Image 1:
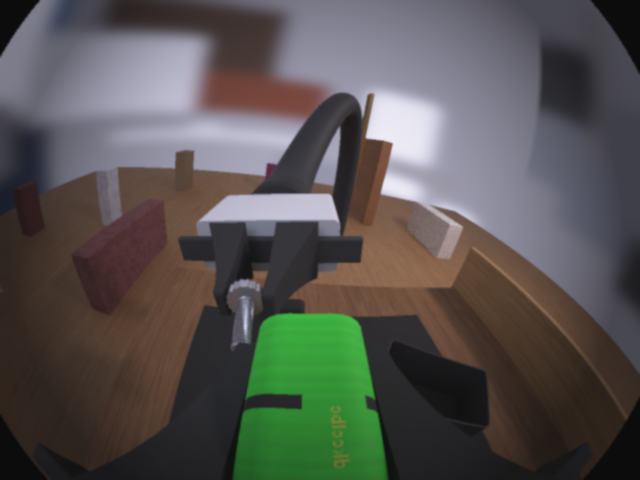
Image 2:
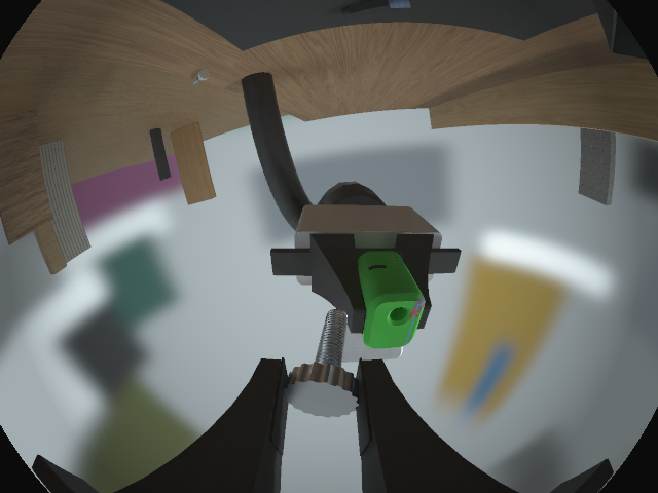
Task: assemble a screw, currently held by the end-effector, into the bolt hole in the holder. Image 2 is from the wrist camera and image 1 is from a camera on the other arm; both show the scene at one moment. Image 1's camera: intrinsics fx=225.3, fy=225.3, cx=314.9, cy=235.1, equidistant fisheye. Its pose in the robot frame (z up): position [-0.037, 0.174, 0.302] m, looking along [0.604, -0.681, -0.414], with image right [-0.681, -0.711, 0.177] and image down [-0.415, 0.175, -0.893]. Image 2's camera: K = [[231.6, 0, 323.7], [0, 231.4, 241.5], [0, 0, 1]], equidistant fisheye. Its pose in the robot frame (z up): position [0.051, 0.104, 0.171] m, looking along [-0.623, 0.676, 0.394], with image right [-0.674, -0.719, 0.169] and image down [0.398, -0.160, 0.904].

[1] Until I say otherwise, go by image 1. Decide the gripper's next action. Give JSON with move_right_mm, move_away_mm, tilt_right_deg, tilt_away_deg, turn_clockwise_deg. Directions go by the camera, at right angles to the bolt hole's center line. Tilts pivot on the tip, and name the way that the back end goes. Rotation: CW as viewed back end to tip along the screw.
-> {"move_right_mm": 25.2, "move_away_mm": -14.6, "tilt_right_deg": 8, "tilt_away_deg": -5, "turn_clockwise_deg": 0}
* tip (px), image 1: (240, 349)
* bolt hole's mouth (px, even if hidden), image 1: (314, 359)
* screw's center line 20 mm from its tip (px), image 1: (244, 315)
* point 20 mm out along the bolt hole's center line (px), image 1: (313, 315)
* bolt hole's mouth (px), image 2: (399, 316)
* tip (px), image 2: (337, 316)
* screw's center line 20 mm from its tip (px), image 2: (329, 358)
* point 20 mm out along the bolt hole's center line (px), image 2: (412, 352)
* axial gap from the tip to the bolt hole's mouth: 8.7 mm
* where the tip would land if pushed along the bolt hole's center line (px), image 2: (336, 301)
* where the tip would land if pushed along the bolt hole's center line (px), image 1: (235, 368)
